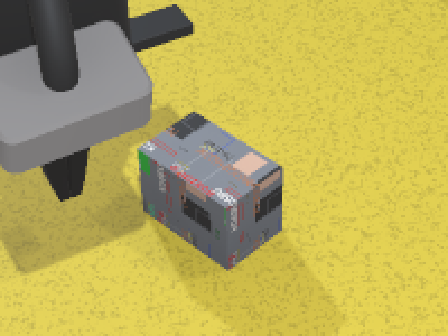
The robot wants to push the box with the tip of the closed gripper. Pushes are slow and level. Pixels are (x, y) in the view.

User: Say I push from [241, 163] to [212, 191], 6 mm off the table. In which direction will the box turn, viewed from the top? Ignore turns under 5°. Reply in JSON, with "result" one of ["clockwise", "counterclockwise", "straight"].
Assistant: {"result": "counterclockwise"}
